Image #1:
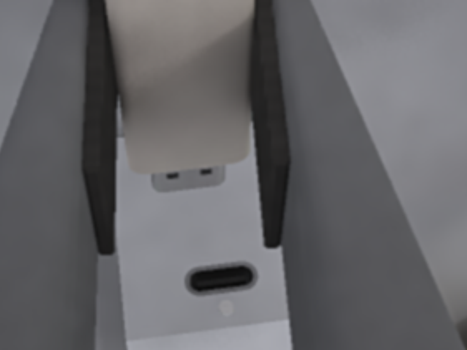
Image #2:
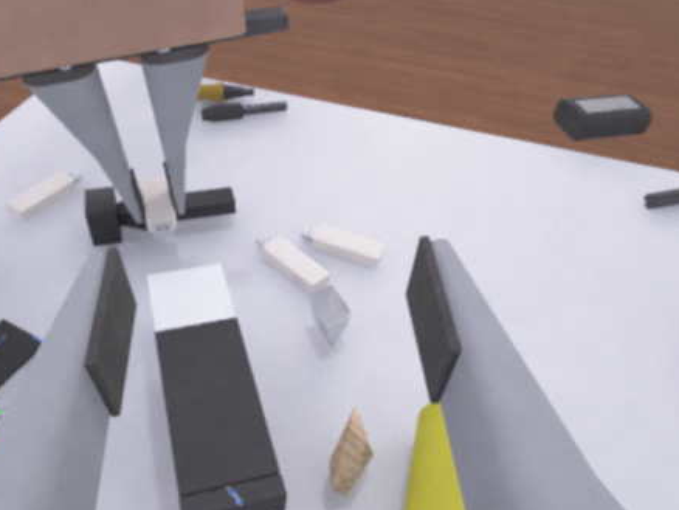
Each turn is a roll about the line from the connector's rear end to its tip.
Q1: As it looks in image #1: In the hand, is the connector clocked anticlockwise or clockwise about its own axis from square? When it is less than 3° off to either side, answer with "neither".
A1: Anticlockwise
